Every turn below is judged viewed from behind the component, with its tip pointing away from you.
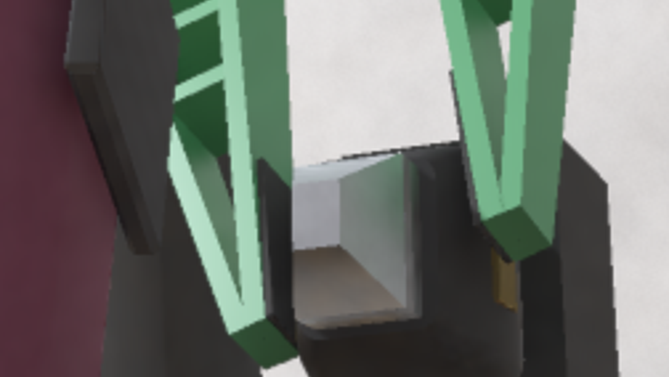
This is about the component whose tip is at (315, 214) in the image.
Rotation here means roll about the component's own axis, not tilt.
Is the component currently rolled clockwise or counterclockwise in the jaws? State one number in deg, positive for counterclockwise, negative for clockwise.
16

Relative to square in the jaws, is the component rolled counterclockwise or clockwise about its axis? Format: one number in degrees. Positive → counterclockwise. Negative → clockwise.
16
